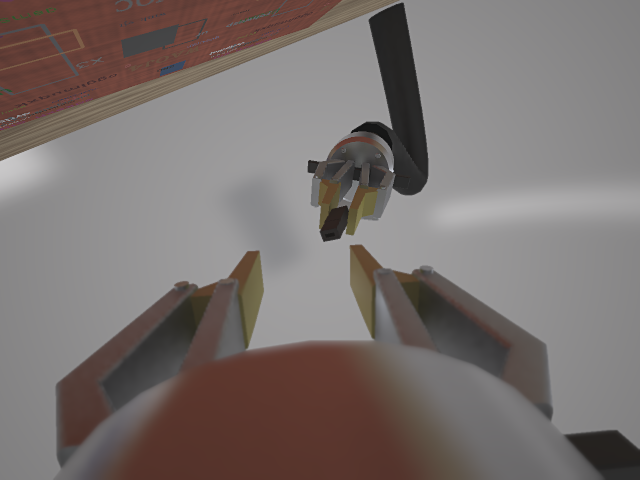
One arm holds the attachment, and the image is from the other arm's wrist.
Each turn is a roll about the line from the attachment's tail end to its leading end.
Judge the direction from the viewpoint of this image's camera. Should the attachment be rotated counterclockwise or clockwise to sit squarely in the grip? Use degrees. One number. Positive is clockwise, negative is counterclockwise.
+25.5
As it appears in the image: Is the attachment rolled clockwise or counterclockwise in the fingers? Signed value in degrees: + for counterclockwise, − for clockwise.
+25.5
